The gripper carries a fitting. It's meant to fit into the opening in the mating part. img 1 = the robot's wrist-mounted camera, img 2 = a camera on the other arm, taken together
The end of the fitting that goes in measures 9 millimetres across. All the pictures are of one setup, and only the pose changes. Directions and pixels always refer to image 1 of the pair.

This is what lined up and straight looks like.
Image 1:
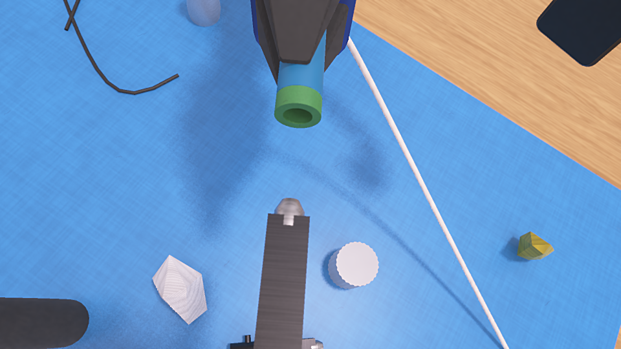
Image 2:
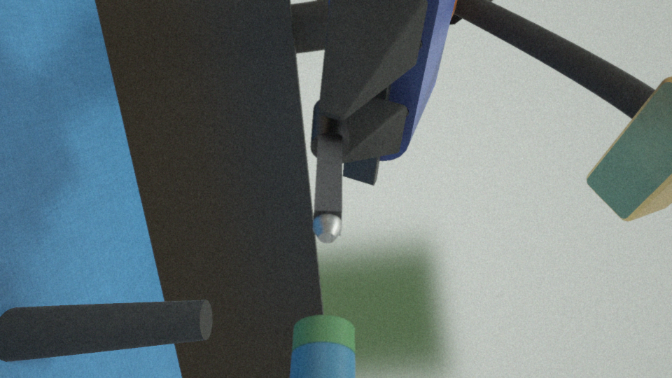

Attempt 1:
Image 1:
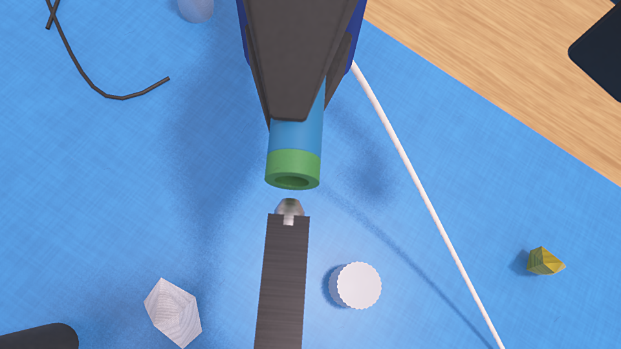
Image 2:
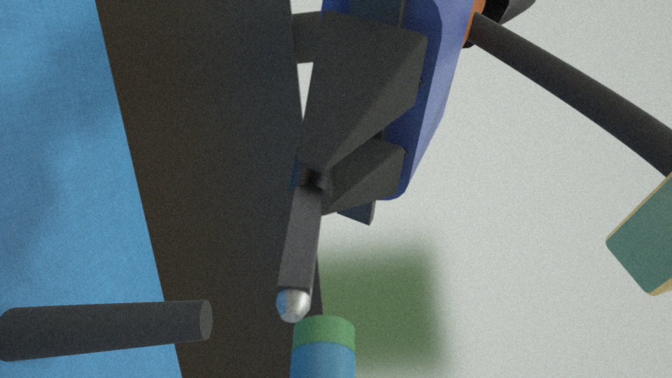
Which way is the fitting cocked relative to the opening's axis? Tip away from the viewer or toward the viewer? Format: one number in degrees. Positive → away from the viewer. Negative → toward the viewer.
4
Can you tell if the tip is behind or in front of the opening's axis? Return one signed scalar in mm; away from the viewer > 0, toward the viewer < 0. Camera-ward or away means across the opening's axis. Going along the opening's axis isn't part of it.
9
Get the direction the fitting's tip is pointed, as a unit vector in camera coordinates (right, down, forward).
[0.06, -0.92, 0.40]
